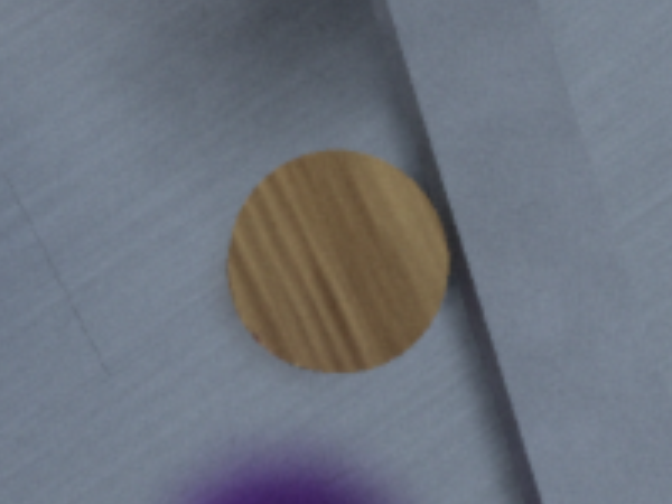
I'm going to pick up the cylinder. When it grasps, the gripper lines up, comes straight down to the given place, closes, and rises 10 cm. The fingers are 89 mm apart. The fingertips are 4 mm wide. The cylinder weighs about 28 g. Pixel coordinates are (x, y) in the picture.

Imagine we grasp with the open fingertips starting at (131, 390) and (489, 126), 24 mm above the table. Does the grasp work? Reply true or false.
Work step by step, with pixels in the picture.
Way in: clear.
The fingers overlap it by 9 mm from their tips.
Width at the pads: 42 mm
Once gripped, the pads press on it head-on.
Weight: about 28 g
Center of mass: (332, 264), 4 mm horizontally from the middle of where it's gripped
The pads can hold that.
Answer: true
